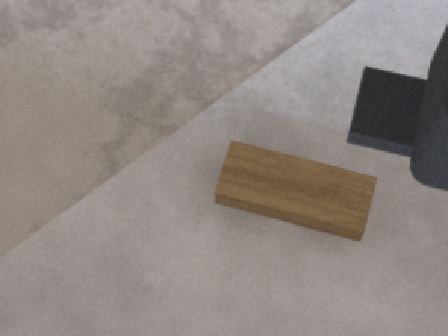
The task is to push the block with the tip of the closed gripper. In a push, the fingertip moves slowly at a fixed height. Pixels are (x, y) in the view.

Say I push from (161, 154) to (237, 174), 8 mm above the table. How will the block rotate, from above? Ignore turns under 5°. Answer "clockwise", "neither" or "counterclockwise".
neither
